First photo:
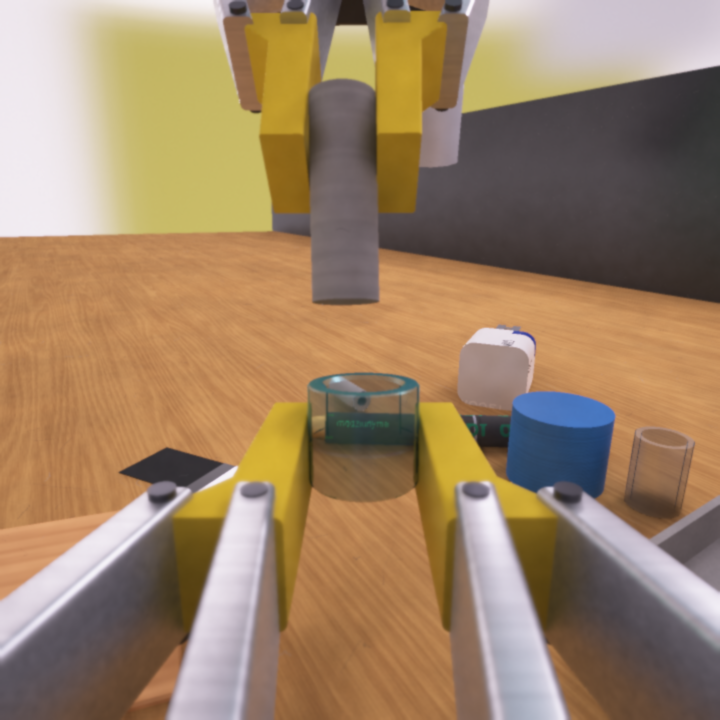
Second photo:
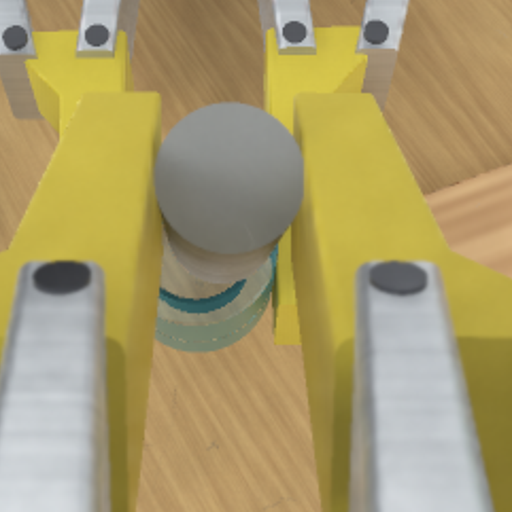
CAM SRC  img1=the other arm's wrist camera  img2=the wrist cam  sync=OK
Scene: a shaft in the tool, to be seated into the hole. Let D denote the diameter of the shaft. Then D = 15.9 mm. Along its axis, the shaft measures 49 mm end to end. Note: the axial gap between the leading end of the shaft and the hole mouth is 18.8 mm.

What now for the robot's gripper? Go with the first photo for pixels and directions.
Swing the shaft's back end 10° towards the camera, pivoting on its tip. Move the shaft 4.0 mm right and 3.0 mm towards the camera. Then push it straight in.
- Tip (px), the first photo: (345, 302)
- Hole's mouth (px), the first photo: (363, 382)
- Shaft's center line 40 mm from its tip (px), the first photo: (342, 132)
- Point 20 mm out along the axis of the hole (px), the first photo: (363, 297)
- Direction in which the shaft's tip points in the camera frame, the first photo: [0.02, 1.00, 0.00]
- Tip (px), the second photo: (221, 227)
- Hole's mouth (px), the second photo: (196, 241)
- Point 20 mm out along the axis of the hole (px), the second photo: (193, 205)
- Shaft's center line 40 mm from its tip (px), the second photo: (228, 188)
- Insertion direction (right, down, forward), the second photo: [0.00, 0.46, 0.89]
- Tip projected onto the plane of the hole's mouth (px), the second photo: (221, 260)
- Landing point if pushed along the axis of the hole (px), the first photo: (346, 380)
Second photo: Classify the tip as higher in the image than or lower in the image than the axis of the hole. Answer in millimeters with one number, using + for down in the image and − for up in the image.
+2.9
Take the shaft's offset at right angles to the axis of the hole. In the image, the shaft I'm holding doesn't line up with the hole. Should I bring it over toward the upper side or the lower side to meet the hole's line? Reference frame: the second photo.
upper
